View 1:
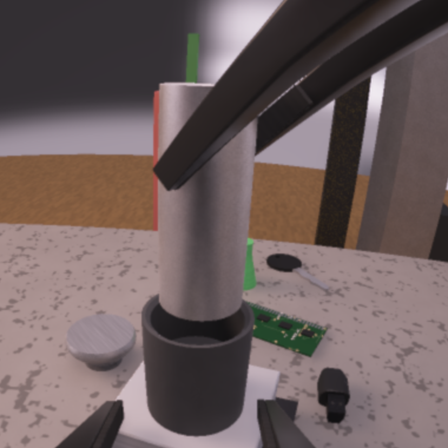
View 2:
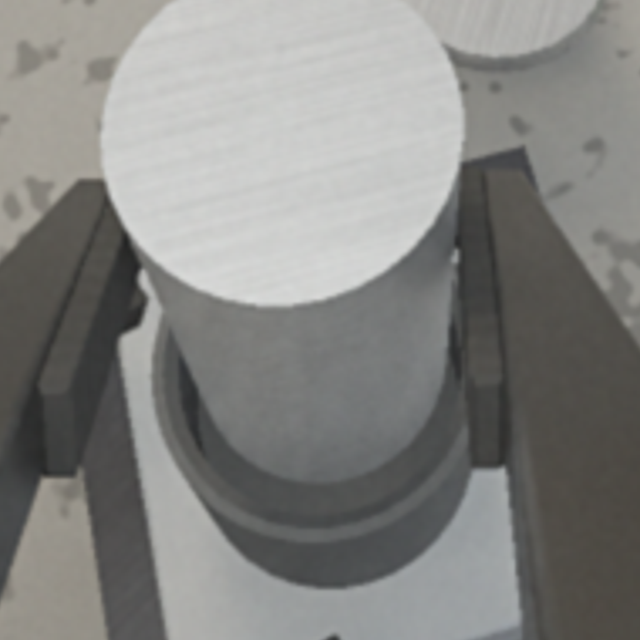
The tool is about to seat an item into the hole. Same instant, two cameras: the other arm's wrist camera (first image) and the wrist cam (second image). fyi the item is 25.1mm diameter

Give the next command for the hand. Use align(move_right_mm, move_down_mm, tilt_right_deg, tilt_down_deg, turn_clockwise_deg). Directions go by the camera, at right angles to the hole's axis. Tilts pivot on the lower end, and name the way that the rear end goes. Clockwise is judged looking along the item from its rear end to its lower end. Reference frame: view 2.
align(-0.6, -0.4, 0, 0, 0)
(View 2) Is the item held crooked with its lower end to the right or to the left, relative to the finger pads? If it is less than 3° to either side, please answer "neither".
neither
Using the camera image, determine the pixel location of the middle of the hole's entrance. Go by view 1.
(197, 313)
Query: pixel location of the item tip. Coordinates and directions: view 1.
(200, 298)
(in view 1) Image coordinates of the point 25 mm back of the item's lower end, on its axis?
(203, 219)
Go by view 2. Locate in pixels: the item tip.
(322, 351)
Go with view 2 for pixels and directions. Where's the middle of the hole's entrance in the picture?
(319, 359)
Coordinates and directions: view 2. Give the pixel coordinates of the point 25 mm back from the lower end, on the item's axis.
(309, 278)
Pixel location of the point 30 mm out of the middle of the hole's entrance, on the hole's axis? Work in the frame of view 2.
(301, 277)
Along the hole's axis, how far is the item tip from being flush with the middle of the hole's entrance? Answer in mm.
5.3 mm
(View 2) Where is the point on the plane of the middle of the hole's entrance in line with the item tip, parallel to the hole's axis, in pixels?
(324, 363)
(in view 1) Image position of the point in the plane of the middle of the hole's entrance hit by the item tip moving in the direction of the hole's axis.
(200, 312)
